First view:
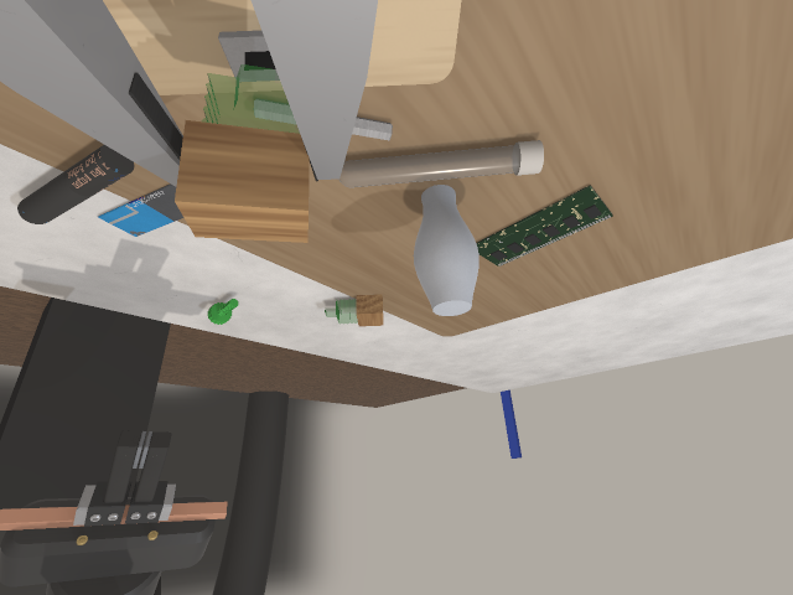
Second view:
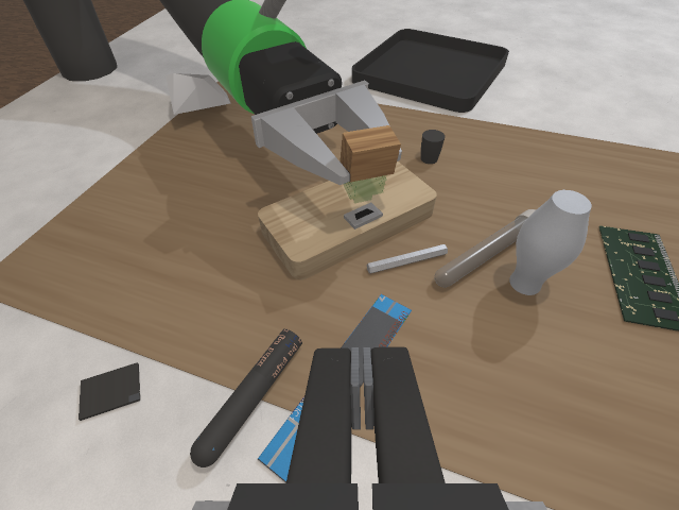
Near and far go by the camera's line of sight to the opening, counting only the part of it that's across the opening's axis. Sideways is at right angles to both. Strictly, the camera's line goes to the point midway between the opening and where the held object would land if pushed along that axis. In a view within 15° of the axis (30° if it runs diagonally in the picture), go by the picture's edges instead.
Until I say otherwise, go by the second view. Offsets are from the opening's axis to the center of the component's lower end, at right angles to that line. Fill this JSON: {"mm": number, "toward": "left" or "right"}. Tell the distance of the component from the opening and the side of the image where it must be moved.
{"mm": 2, "toward": "right"}
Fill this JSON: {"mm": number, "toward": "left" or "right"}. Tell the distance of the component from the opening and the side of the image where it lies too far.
{"mm": 2, "toward": "left"}
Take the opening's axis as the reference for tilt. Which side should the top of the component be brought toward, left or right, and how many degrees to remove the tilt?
Left, 4.9°
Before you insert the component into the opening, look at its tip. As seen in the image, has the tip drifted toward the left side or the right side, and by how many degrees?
The left side, 4.9 degrees
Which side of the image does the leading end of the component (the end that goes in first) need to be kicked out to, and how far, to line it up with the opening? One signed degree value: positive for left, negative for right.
-4.9°
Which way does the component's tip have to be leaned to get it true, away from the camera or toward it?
Toward
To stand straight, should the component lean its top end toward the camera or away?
away
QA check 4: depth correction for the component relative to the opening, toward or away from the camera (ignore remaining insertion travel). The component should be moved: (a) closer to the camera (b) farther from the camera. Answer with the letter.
a
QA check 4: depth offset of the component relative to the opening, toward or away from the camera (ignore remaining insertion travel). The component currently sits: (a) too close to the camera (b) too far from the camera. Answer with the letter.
b
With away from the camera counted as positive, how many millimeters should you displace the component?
-3 mm
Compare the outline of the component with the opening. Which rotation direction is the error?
Clockwise
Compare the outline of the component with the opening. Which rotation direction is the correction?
Counterclockwise
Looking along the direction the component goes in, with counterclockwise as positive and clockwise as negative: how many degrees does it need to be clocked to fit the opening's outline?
13.9°
